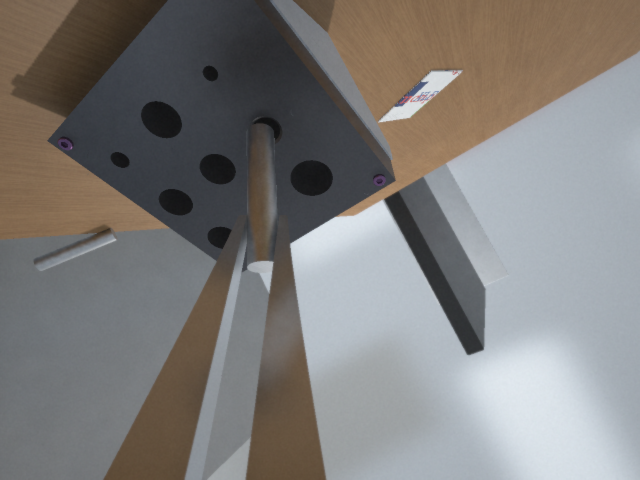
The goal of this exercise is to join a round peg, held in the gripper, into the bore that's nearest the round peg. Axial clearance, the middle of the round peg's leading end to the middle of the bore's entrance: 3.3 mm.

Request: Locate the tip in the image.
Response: (260, 132)
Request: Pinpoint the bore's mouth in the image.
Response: (266, 131)
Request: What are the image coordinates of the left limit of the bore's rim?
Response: (252, 127)
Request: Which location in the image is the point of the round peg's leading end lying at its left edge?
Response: (246, 131)
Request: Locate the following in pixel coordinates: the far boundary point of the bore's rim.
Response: (263, 143)
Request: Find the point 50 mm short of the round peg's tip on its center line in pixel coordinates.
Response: (263, 246)
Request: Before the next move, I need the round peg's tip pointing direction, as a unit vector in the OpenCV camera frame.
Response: [-0.08, -0.90, 0.42]
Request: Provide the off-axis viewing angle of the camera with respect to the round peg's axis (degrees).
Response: 49.0°
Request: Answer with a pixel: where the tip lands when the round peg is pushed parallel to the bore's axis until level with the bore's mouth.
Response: (261, 129)
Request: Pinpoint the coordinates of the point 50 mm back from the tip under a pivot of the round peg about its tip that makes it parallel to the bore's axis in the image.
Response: (242, 211)
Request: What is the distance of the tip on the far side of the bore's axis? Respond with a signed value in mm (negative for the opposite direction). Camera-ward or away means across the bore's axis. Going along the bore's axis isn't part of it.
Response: -0.5
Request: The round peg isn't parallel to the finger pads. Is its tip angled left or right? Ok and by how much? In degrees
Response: left, 4.9°
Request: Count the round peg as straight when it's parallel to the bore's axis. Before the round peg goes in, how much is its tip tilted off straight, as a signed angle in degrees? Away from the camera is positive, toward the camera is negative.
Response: -19.4°
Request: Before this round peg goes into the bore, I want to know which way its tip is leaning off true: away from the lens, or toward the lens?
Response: Toward the lens
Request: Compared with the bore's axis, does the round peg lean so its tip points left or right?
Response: left
